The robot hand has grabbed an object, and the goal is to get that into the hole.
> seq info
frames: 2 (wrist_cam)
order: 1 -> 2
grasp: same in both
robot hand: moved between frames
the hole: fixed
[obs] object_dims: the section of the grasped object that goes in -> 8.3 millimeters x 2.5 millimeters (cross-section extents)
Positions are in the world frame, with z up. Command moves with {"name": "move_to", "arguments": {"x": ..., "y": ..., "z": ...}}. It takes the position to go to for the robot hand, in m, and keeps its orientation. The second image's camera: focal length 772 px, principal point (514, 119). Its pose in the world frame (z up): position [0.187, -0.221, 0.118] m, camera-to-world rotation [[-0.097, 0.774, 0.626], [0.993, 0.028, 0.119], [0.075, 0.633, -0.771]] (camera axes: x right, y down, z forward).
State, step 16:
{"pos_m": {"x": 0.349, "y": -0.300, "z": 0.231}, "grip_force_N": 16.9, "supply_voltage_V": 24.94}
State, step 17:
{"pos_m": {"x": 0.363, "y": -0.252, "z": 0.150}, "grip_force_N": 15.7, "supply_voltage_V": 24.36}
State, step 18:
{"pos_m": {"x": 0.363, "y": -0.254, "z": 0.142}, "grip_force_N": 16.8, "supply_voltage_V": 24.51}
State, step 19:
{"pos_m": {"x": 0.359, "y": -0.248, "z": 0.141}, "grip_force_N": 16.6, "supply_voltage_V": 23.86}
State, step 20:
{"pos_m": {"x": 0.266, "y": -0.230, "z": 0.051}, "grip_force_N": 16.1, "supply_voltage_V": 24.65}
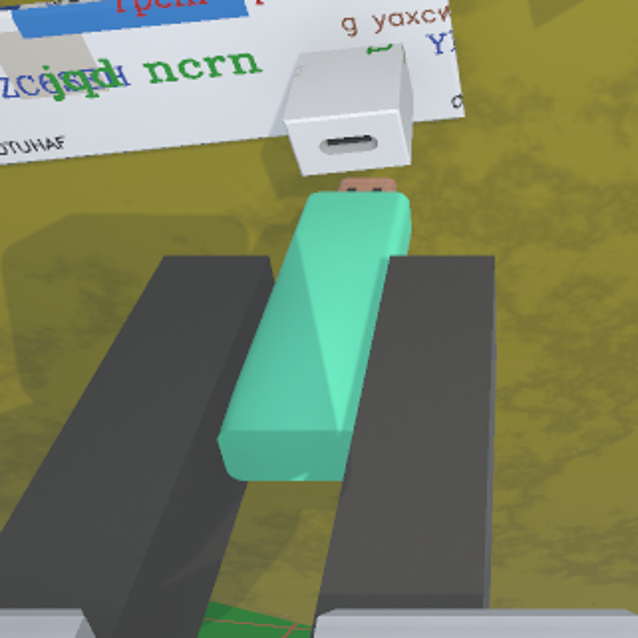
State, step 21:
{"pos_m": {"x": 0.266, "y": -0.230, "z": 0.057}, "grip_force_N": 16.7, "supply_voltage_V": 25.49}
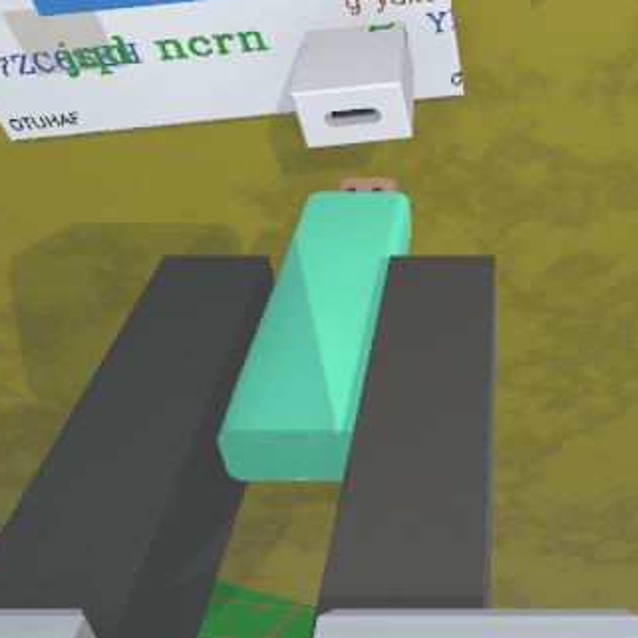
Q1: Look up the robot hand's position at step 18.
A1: {"x": 0.363, "y": -0.254, "z": 0.142}
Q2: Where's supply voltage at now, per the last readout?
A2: 25.49 V
